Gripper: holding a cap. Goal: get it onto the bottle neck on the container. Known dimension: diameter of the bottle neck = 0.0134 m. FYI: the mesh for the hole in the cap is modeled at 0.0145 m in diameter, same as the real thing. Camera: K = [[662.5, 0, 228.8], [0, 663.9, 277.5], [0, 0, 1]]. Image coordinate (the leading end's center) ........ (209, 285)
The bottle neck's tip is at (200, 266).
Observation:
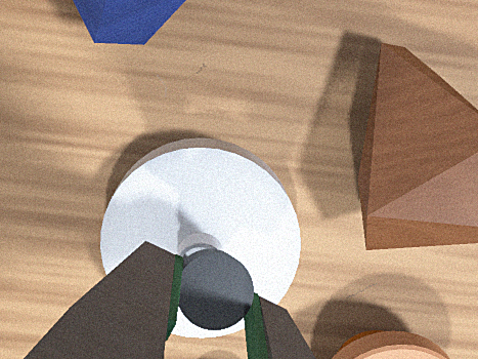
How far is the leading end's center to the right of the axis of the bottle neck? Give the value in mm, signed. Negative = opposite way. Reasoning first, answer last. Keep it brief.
Leading end at (209, 285), bottle neck at (200, 266)
Gap along the axis ≈ 13.6 mm
Pushed straight on, it lands at (209, 266)
Its miss has a component of 9.2 px right
Scale that way ≈ 3.63 px/mm
Offset = 9.2 / 3.63 = 2.5 mm
Final answer: 2.5
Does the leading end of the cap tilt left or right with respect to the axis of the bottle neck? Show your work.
Leading end at (209, 285)
10 mm back along its center line: (214, 290)
If it were straight, that would be at (209, 300)
The difference has a component of 4.4 px right
At about 4.14 px/mm, that's 4.4 / 4.14 = 1.1 mm
Its rear end leans asin(1.1 / 10) = 6° that way, so its leading end points left
Final answer: left
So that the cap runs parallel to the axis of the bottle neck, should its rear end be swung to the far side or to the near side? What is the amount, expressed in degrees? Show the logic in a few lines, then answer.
Leading end at (209, 285)
10 mm back along its center line: (214, 290)
If it were straight, that would be at (209, 300)
The difference has a component of 9.2 px to the near side
At about 3.82 px/mm, that's 9.2 / 3.82 = 2.4 mm
Its rear end leans asin(2.4 / 10) = 14° that way, so its leading end points to the far side
Final answer: far side, 14°
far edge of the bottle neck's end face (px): (200, 288)
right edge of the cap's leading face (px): (245, 284)
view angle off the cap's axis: 10°
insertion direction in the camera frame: [-0.03, -0.37, 0.93]
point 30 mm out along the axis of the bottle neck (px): (199, 311)
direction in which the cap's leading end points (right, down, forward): [-0.14, -0.13, 0.98]
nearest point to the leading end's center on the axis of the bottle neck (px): (199, 284)
